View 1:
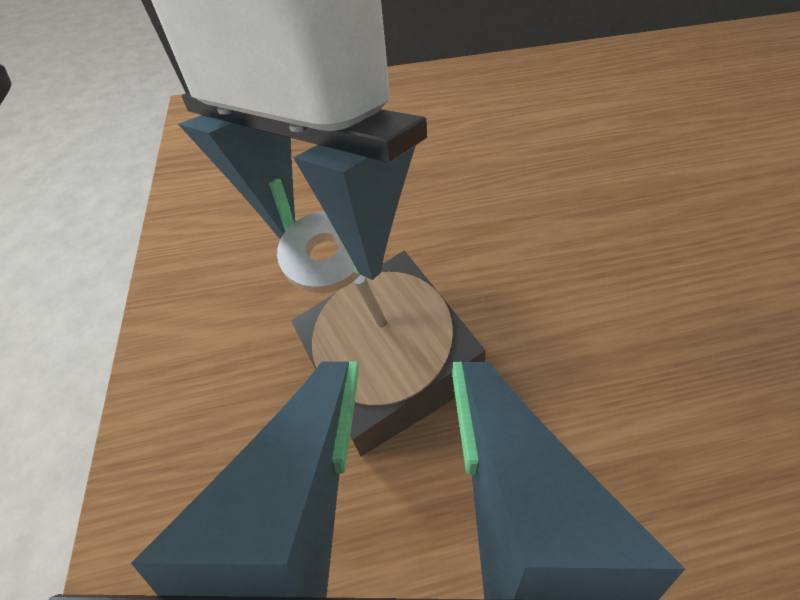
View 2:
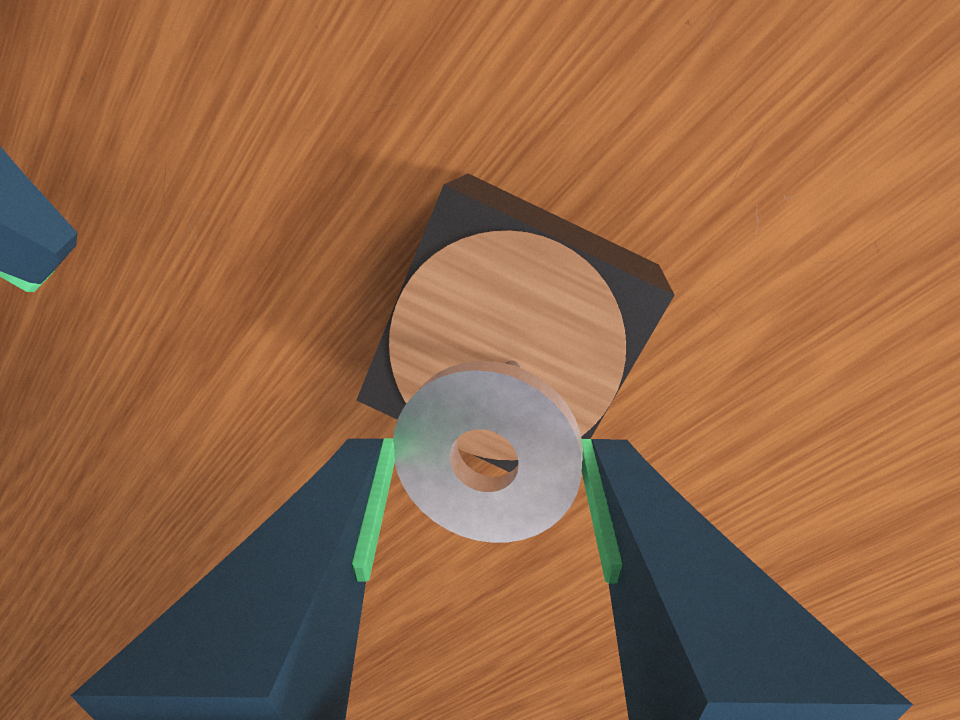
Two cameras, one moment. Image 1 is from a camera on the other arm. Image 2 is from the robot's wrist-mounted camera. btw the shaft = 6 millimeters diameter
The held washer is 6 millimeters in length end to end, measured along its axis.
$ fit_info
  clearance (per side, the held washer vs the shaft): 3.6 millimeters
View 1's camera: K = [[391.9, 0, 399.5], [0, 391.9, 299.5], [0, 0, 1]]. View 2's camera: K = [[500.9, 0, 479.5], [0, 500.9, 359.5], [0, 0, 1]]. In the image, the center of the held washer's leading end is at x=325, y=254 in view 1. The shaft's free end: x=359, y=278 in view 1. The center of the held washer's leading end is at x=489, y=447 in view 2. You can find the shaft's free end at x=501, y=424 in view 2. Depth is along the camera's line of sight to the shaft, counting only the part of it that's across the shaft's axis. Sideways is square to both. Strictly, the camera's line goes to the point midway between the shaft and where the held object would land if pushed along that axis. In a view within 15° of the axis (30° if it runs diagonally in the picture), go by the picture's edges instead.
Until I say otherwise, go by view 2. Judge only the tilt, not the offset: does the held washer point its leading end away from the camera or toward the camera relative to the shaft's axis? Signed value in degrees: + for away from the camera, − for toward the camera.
-4
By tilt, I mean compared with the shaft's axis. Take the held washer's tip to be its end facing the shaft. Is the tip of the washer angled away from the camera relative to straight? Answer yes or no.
no
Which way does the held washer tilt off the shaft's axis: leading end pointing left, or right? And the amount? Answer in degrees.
Right, 6 degrees
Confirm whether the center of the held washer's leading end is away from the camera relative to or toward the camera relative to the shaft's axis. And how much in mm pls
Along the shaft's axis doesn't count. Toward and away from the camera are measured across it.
Toward, 8.6 mm
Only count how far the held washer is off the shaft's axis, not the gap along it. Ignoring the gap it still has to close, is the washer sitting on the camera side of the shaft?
Yes
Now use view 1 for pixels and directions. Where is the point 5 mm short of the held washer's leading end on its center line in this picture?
x=322, y=247
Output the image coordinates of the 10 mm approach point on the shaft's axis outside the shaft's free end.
x=353, y=267
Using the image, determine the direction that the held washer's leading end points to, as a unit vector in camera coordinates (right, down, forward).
[0.07, 0.46, 0.89]
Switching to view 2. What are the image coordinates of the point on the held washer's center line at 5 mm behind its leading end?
x=484, y=459
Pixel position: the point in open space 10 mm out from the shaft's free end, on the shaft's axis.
x=498, y=440
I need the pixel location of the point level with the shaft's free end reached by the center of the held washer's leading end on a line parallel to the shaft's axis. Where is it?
x=501, y=392
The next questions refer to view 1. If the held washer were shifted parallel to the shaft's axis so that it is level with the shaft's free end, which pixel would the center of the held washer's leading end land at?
x=348, y=292
